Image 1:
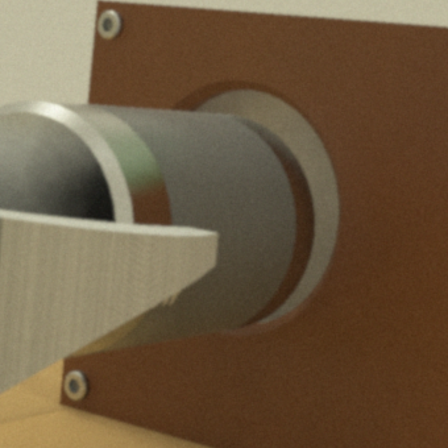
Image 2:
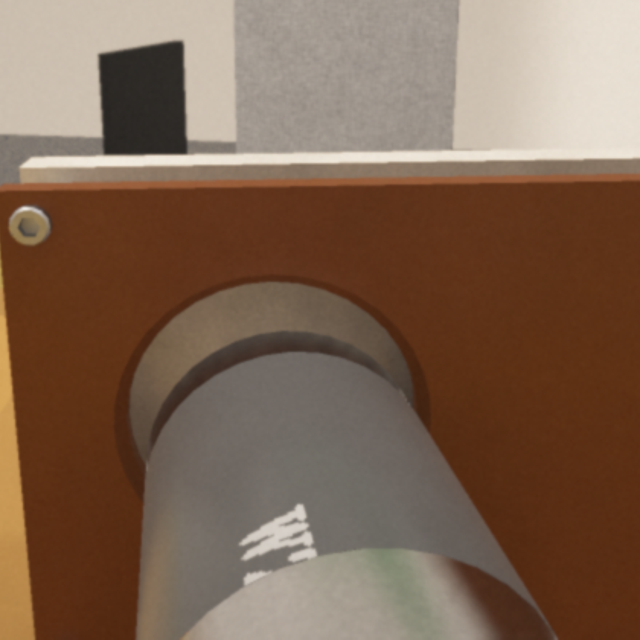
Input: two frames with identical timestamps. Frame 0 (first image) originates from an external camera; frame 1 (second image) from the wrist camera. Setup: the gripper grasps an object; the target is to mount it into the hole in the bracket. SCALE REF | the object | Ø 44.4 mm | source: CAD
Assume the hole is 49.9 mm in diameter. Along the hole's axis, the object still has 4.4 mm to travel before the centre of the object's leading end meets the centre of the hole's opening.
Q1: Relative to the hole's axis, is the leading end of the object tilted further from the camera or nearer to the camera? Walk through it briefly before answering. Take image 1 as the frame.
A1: If it were straight, the object would be seen about 36° from end-on
It's seen about 31° from end-on
Its rear end leans 36 - 31 = 5° nearer to the camera, so its leading end points further from the camera
Answer: further
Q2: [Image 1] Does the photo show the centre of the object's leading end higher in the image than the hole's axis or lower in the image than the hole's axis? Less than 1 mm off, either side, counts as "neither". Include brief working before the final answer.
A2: Leading end at (225, 220), hole at (233, 206)
Gap along the axis ≈ 4.4 mm
Pushed straight in, it lands at (237, 220)
Its miss has a component of 13.7 px toward the bottom of the picture
Scale that way ≈ 4.76 px/mm
Offset = 13.7 / 4.76 = 2.9 mm
Answer: lower
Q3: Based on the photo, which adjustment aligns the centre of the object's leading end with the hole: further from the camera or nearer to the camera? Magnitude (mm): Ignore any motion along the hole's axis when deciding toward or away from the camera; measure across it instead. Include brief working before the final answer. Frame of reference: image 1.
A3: Image 1: leading end at (225, 220), hole at (233, 206)
Image 2: leading end at (282, 453), hole at (273, 424)
Let g be the gap along the axis, d the offset away from image 1's camera, and s the offset downward in image 1
s ≈ 2.9 mm
In image 1 it looks 1.9 mm out along the axis: 0.58 g + 0.81 d - 0.01 s = 1.9
In image 2 it looks 1.2 mm across the axis (right is positive): -0.99 d + 0.14 s = 1.2
Solving: g = 4.4 mm, d = -0.8 mm
Answer: further, 0.8 mm
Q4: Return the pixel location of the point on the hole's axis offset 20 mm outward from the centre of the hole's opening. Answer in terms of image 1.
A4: (176, 210)
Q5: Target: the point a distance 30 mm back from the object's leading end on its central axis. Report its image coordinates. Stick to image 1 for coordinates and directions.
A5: (146, 224)
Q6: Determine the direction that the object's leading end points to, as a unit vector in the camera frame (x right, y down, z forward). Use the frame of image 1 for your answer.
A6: [0.49, 0.11, 0.86]
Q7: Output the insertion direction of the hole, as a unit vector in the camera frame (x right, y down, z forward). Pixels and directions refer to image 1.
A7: [0.57, 0.08, 0.82]
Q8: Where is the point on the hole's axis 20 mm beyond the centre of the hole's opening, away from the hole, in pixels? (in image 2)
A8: (278, 497)
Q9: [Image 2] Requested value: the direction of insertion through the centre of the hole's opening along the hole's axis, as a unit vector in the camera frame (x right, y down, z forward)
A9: [-0.02, -0.23, 0.97]
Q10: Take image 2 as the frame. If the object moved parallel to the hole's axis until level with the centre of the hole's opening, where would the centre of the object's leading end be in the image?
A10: (280, 438)
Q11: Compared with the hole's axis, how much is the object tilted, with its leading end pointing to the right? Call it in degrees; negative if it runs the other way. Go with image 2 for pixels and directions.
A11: -5
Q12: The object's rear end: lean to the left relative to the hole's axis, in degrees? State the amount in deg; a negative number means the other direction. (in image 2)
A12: -5
